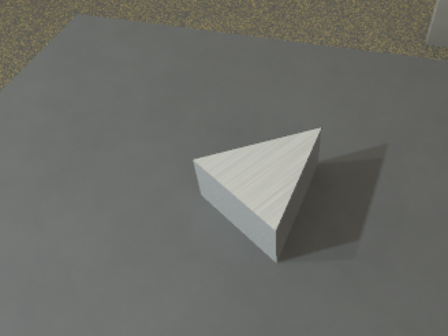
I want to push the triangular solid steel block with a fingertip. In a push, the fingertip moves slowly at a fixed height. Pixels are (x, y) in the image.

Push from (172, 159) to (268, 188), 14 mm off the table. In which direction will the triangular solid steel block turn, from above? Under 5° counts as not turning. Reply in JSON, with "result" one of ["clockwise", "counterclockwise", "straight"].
{"result": "counterclockwise"}
